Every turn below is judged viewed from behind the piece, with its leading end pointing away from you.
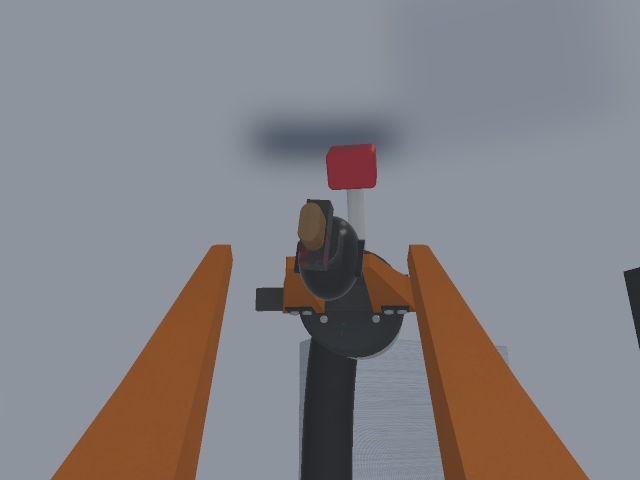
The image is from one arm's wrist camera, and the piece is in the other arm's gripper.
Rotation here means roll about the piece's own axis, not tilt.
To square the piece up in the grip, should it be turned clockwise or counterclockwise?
clockwise
